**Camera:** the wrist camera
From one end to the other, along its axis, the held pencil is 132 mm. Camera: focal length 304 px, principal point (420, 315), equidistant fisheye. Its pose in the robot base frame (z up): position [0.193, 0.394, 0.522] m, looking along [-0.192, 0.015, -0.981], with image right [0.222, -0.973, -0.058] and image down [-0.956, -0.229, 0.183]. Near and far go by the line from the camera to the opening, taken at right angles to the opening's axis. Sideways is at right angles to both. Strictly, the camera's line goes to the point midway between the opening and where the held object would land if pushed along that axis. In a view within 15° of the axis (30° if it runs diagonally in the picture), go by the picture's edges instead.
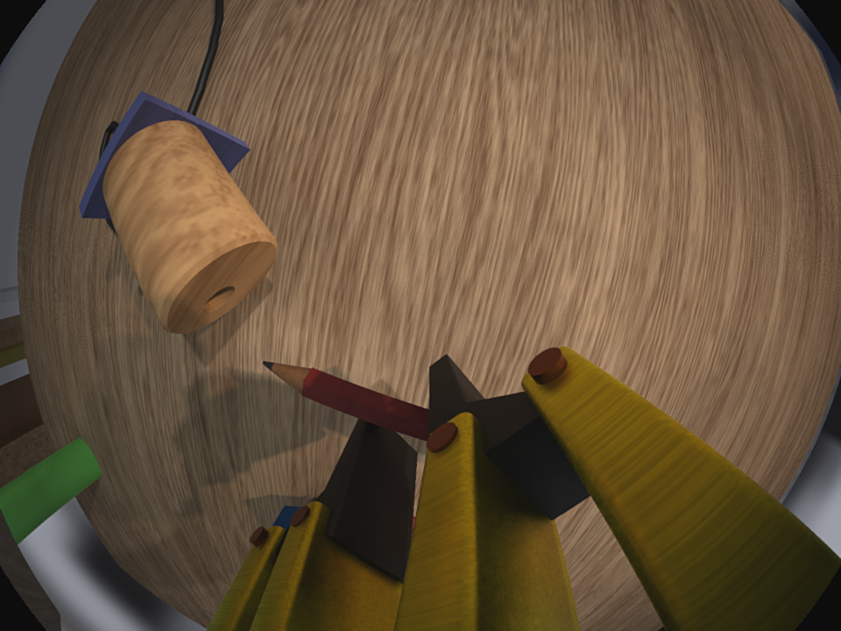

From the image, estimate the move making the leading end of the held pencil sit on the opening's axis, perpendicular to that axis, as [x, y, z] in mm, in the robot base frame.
[-1.6, 1.3, -3.5]

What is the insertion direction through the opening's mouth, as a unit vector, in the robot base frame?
[0.61, 0.79, 0.00]

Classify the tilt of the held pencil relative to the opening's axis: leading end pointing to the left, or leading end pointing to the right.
Left

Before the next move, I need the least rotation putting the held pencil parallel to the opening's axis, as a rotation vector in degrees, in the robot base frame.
[2, -2, -33]

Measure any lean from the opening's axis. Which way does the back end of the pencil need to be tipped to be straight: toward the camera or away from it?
The back end needs to be tipped away from the camera.

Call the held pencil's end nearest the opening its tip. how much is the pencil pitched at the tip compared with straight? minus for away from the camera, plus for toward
-24°

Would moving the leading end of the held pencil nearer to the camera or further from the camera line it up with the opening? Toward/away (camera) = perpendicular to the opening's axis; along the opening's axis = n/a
Further

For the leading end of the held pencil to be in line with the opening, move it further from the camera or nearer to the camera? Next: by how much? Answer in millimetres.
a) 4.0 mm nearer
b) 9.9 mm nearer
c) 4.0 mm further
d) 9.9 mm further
c
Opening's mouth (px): (219, 299)
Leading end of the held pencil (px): (263, 362)
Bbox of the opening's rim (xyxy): [203, 286, 234, 312]
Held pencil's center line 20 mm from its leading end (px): (329, 390)
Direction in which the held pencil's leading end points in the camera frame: [-0.95, -0.31, 0.05]
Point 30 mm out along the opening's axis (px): (281, 382)
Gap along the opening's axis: 22.9 mm
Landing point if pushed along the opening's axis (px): (215, 296)
